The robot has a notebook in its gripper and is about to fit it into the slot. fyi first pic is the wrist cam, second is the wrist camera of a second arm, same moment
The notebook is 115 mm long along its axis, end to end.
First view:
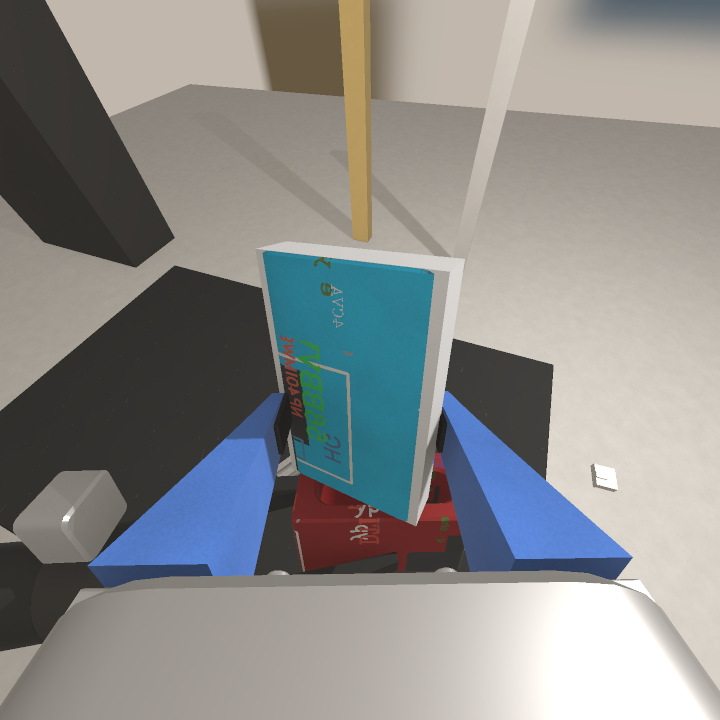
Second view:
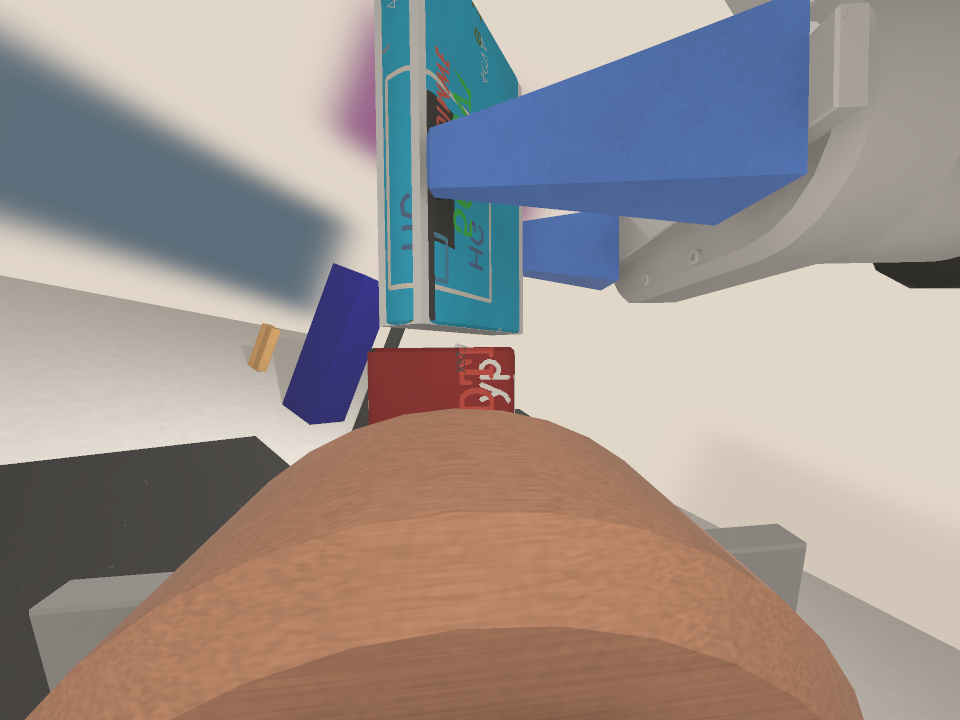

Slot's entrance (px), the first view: (385, 484)
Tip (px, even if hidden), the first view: (356, 481)
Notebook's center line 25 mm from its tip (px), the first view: (355, 446)
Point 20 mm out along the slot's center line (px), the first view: (386, 458)
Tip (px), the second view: (465, 330)
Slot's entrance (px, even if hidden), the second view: (460, 348)
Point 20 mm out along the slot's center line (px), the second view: (460, 303)
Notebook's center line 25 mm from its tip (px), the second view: (464, 266)
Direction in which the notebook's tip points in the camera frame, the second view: [0.01, 1.00, 0.02]
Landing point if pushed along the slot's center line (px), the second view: (465, 348)
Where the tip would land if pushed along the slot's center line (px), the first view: (356, 490)
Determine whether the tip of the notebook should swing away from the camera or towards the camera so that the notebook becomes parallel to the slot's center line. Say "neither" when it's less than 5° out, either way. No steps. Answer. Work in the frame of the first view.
neither
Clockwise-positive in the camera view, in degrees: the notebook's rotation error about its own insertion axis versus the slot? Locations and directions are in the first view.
29°
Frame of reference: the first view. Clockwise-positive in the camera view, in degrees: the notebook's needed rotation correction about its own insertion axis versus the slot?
-29°
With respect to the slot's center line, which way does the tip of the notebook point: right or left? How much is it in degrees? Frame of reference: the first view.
0°
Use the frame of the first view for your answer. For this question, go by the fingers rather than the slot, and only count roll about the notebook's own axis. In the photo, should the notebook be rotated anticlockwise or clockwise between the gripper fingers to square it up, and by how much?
It should be rotated 29° anticlockwise between the fingers.
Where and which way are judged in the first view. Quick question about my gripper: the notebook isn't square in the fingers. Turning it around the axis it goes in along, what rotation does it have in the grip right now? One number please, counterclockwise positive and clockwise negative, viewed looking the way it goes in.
-29°
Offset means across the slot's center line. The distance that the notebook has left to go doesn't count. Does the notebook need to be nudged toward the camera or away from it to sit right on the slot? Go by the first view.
Away from it
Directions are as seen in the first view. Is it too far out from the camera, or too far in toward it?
Too far in toward the camera, 4.1 mm.
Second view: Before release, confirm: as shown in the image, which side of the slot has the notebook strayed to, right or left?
Right
